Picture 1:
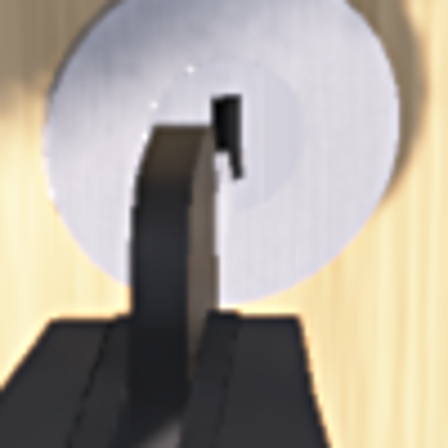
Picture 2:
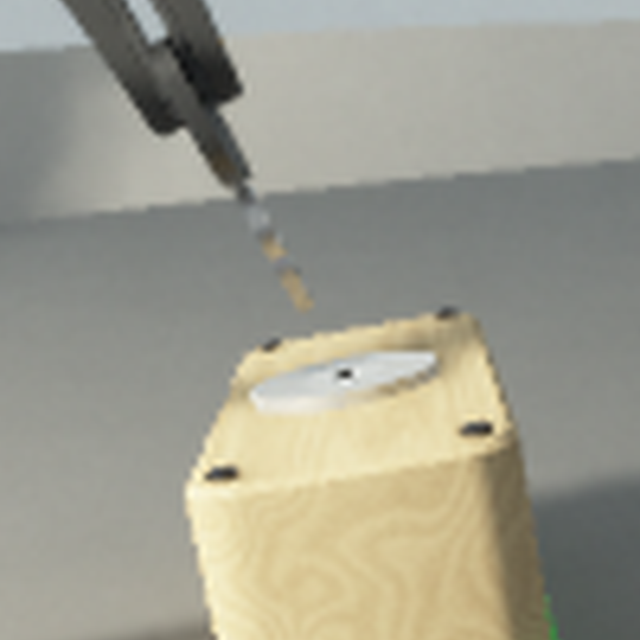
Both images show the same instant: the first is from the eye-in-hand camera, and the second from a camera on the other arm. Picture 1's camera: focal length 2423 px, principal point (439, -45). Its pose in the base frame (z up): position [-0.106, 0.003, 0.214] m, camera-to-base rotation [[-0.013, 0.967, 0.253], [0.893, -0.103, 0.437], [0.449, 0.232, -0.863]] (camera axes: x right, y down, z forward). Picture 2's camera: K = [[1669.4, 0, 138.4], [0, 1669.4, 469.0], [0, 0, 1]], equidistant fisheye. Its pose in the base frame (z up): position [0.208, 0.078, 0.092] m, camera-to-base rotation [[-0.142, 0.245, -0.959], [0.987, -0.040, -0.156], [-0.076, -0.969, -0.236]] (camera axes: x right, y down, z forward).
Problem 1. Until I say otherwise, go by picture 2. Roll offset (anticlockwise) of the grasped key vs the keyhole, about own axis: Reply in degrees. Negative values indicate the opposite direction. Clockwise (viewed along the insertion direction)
0.0

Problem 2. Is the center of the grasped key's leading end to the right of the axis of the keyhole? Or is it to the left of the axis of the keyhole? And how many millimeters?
Left, 3.6 mm

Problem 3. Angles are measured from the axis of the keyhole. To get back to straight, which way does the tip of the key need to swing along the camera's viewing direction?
Away from the camera

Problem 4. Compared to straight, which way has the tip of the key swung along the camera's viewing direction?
Toward the camera

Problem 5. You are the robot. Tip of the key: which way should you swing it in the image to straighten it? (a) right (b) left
b

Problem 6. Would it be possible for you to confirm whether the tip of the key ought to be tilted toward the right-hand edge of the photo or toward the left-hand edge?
It ought to be tilted toward the left-hand edge.
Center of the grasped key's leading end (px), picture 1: (214, 188)
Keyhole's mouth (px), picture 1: (226, 138)
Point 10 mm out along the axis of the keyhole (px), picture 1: (258, 179)
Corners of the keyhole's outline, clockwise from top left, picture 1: (210, 96), (242, 93), (243, 179), (211, 182)
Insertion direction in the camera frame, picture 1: [-0.32, -0.24, 0.91]
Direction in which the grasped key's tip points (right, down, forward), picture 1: [-0.03, -0.18, 0.98]
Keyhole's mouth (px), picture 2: (344, 373)
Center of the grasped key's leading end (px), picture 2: (307, 309)
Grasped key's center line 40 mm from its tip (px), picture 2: (182, 79)
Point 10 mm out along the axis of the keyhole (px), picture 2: (332, 310)
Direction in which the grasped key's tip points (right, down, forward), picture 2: [0.48, 0.88, 0.07]
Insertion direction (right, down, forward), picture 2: [0.21, 0.95, 0.21]
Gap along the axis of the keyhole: 10.9 mm
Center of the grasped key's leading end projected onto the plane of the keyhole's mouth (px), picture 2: (321, 378)
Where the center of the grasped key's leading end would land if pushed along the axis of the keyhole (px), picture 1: (182, 143)

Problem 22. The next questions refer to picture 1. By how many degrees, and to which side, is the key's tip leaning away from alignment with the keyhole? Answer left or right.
17.2 degrees, right

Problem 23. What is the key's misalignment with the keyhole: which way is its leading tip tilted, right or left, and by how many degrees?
Right, 17.2 degrees

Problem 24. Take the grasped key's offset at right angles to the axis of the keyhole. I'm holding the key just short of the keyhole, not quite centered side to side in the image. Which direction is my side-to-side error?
Leftward.

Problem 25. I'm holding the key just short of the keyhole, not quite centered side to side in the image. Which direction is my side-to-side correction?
Rightward.
